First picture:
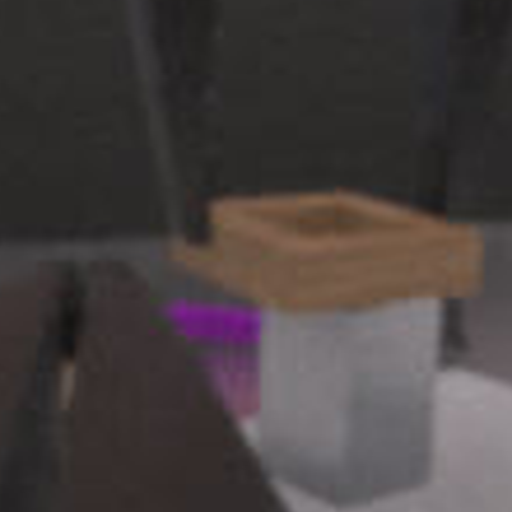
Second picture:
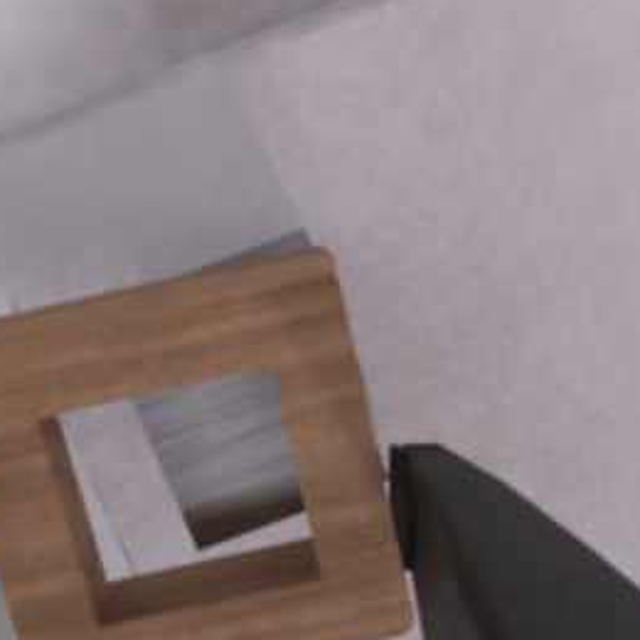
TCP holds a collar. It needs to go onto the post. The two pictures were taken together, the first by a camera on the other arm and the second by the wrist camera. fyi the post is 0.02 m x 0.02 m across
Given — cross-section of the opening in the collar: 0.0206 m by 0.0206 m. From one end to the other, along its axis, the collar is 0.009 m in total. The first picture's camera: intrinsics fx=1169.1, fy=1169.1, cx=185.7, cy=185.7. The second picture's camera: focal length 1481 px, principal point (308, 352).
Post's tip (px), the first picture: (351, 291)
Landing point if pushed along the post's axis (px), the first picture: (319, 296)

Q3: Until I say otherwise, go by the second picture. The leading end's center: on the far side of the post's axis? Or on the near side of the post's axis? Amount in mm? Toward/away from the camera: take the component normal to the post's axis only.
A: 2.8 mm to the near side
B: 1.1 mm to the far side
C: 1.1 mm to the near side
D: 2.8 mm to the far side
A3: D

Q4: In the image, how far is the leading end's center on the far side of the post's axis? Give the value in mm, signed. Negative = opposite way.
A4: 2.8
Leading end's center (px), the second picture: (186, 461)

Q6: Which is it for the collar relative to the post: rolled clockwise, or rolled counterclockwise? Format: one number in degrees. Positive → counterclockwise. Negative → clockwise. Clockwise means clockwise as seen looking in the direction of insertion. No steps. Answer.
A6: -8
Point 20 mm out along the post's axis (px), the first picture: (356, 168)
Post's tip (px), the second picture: (255, 425)

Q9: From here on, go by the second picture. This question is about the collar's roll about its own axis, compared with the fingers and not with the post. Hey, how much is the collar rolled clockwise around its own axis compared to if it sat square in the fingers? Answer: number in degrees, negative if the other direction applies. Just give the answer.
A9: -12
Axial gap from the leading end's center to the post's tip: 3.4 mm
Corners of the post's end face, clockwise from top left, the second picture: (116, 369), (315, 292), (390, 480), (197, 551)
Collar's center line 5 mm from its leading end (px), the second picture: (184, 482)
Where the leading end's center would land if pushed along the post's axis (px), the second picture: (187, 449)
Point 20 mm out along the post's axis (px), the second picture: (255, 503)
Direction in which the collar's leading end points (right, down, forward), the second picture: [-0.04, -0.31, 0.95]

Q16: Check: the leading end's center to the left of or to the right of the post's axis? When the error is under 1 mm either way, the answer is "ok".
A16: Left
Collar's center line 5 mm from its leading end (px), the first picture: (322, 244)
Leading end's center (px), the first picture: (320, 275)

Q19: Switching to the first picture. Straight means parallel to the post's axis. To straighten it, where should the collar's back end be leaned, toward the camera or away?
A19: It should be leaned away from the camera.

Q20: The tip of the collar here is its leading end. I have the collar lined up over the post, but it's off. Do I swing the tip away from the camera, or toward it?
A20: Toward the camera.

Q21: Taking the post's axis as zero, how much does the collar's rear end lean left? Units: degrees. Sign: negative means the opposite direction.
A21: -1
